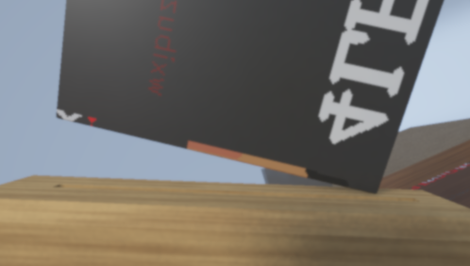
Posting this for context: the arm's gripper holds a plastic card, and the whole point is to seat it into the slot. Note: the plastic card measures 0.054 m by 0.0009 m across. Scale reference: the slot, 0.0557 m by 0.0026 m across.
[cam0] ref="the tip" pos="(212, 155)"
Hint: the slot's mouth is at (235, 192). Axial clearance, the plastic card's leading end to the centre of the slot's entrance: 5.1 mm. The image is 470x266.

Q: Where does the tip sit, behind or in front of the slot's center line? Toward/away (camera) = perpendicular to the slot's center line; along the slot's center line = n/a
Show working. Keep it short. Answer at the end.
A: Tip at (212, 155), slot at (235, 192)
Gap along the axis ≈ 5.1 mm
Pushed straight in, it lands at (211, 186)
Its miss has a component of 5.8 px away from the viewer
Scale that way ≈ 1.1 px/mm
Offset = 5.8 / 1.1 = 5.3 mm
Final answer: behind
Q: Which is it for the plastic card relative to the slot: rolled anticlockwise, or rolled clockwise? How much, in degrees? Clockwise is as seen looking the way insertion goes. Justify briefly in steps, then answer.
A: Across its tip, its midline runs from (65, 119) to (367, 192)
Matched to the slot, that would run from (58, 120) to (363, 188)
So it's rolled about 5° clockwise
Final answer: clockwise, 5°
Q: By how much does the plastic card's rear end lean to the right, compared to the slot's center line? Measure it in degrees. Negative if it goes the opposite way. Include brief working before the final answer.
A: Tip at (212, 155)
20 mm back along its center line: (240, 24)
If it were straight, that would be at (216, 22)
The difference has a component of 24.0 px to the right
At about 6.66 px/mm, that's 24.0 / 6.66 = 3.6 mm
Its rear end leans asin(3.6 / 20) = 10° that way, so its tip points to the left
Final answer: 10
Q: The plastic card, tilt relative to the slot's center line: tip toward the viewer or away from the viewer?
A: away
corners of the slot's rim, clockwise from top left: (52, 187), (59, 184), (413, 198), (421, 201)
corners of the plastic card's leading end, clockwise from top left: (63, 119), (66, 119), (366, 191), (367, 192)
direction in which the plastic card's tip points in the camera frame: [-0.21, 0.93, 0.30]
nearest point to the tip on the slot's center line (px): (236, 159)
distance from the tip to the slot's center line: 6.5 mm
